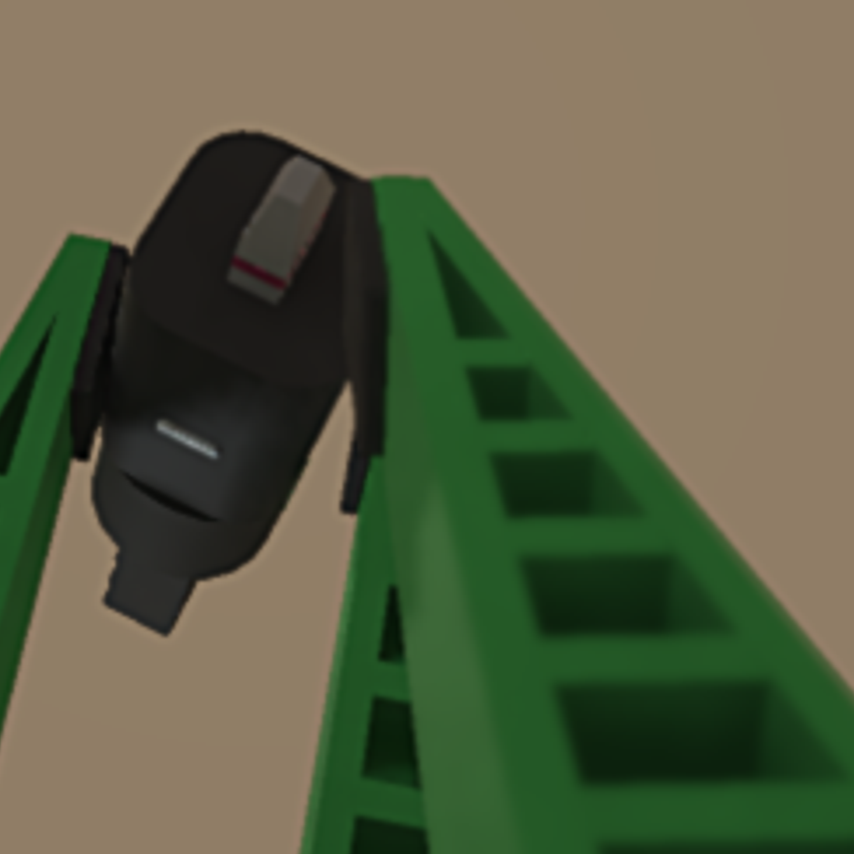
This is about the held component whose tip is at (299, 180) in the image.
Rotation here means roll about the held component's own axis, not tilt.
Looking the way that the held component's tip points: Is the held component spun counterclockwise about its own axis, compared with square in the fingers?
Yes
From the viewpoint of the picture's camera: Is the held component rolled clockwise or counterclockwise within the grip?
Clockwise
